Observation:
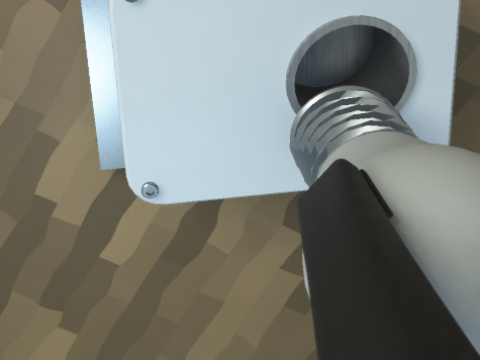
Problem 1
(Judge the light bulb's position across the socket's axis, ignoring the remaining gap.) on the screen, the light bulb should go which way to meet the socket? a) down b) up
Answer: b

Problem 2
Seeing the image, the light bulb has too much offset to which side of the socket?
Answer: The left

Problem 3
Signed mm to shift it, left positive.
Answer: -1.8 mm
